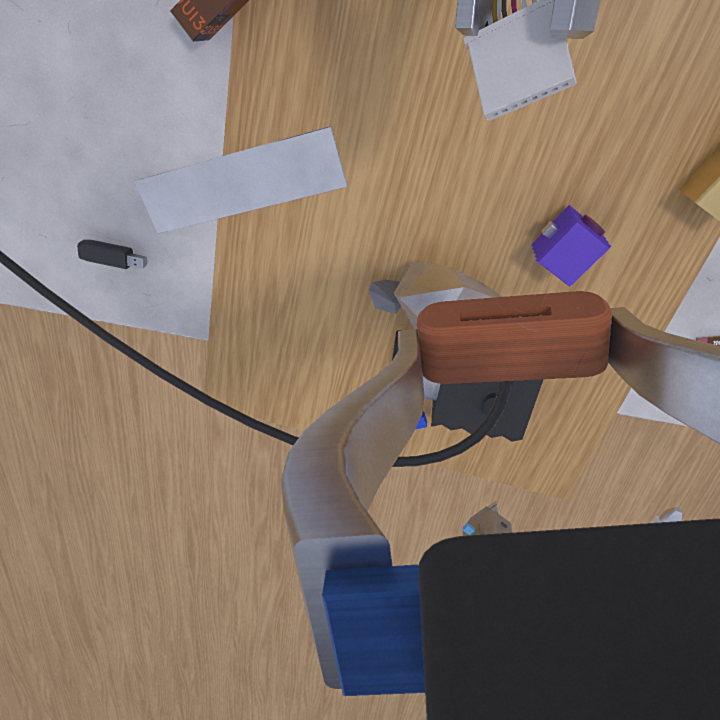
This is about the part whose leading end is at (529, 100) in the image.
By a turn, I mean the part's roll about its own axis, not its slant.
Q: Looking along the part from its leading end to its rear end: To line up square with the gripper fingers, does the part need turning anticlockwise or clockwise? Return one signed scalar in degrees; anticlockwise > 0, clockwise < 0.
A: +11
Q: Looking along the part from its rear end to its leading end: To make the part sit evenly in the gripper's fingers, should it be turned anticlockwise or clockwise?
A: Clockwise
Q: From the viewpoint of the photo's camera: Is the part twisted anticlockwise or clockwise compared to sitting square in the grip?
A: Clockwise
